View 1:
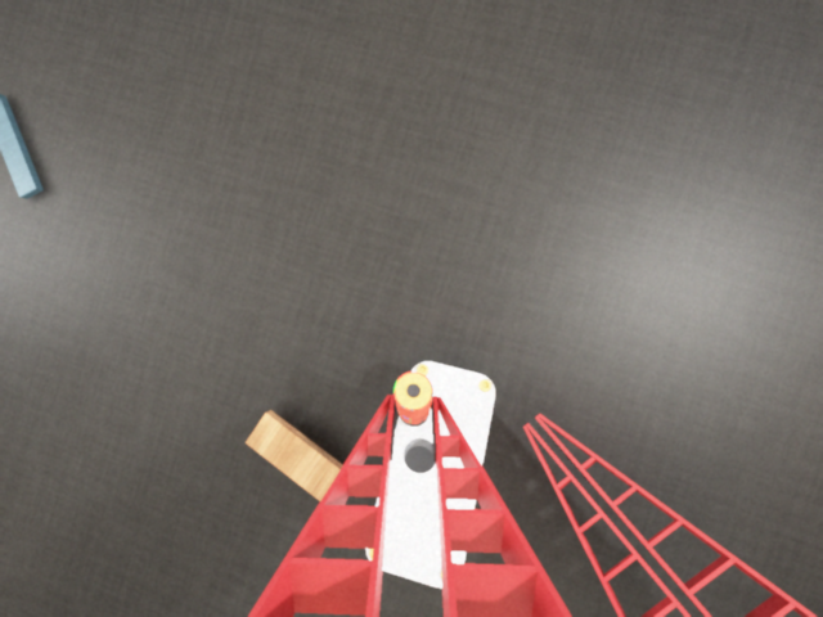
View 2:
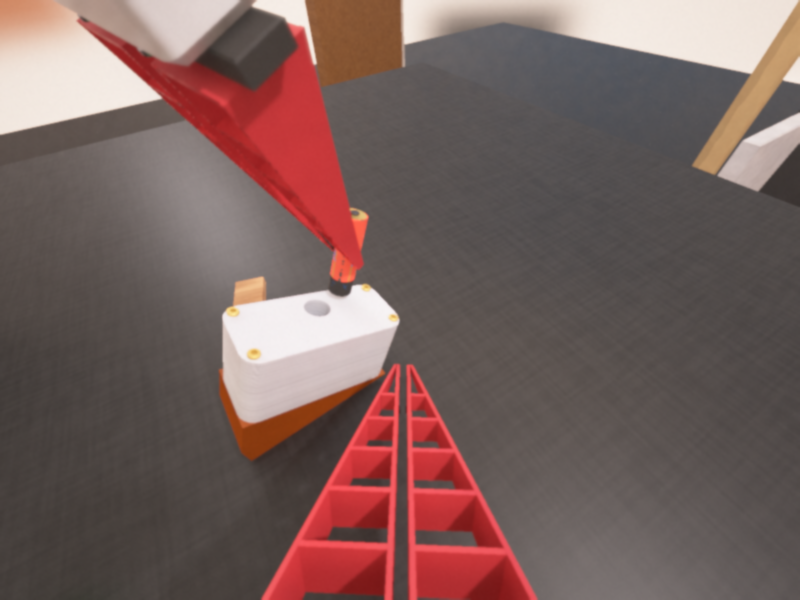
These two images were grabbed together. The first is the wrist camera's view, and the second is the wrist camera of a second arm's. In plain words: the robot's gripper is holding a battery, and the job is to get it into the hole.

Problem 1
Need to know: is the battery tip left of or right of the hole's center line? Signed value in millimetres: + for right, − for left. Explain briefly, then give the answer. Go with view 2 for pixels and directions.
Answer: Tip at (339, 290), hole at (317, 307)
Gap along the axis ≈ 4.0 mm
Pushed straight in, it lands at (338, 295)
Its miss has a component of 17.9 px right
Scale that way ≈ 1.72 px/mm
Offset = 17.9 / 1.72 = 10.4 mm
So: 10.4

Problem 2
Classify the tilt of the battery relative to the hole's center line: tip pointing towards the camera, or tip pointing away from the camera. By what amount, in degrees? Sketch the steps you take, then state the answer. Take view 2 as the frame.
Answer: Tip at (339, 290)
50 mm back along its center line: (354, 213)
If it were straight, that would be at (357, 213)
The difference has a component of 0.9 px towards the camera
At about 0.73 px/mm, that's 0.9 / 0.73 = 1.2 mm
Its rear end leans asin(1.2 / 50) = 1° that way, so its tip points away from the camera
So: away, 1°

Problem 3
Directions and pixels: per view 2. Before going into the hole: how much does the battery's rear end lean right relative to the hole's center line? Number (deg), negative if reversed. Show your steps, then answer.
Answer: Tip at (339, 290)
50 mm back along its center line: (354, 213)
If it were straight, that would be at (357, 213)
The difference has a component of 2.7 px left
At about 1.94 px/mm, that's 2.7 / 1.94 = 1.4 mm
Its rear end leans asin(1.4 / 50) = 2° that way, so its tip points right
So: -2

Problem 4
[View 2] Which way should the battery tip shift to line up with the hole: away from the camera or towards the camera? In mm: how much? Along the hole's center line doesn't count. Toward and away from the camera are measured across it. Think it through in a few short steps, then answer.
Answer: Tip at (339, 290), hole at (317, 307)
Gap along the axis ≈ 4.0 mm
Pushed straight in, it lands at (338, 295)
Its miss has a component of 16.6 px away from the camera
Scale that way ≈ 1.02 px/mm
Offset = 16.6 / 1.02 = 16.3 mm
So: towards, 16.3 mm
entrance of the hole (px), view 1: (420, 455)
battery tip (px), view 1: (414, 411)
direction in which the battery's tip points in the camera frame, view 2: [-0.24, 0.78, 0.58]
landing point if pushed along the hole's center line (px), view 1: (414, 412)
